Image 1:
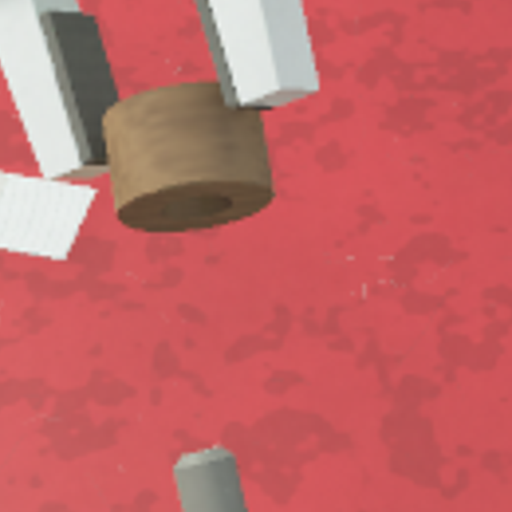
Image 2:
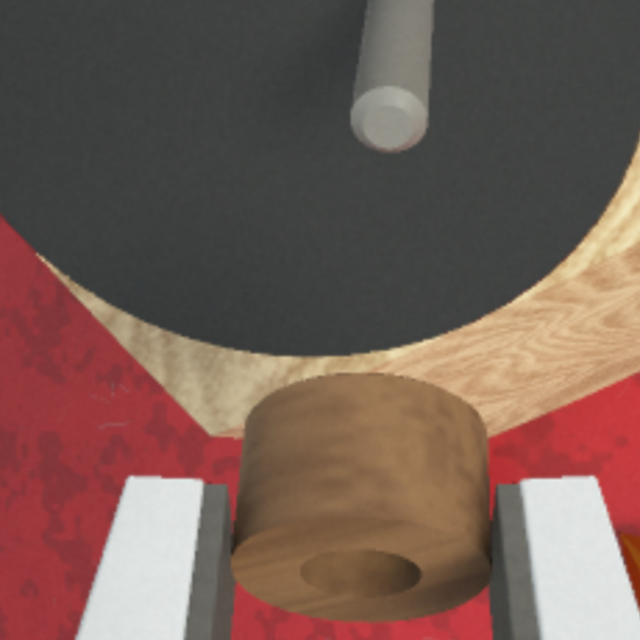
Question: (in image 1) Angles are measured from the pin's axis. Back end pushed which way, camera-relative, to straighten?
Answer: Toward the camera.

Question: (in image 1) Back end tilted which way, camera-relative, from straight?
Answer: Away from the camera.

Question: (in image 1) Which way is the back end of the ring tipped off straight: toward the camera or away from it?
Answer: The back end is tipped away from the camera.

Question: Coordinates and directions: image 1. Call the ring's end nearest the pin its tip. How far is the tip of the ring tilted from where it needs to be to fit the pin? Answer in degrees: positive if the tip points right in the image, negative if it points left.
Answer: -4°

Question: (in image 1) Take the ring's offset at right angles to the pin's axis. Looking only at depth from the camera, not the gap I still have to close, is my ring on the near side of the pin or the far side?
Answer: It's on the far side.

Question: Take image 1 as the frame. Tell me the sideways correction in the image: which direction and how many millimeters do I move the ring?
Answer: Left, 6.3 mm

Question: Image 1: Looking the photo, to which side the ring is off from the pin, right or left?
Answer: Right
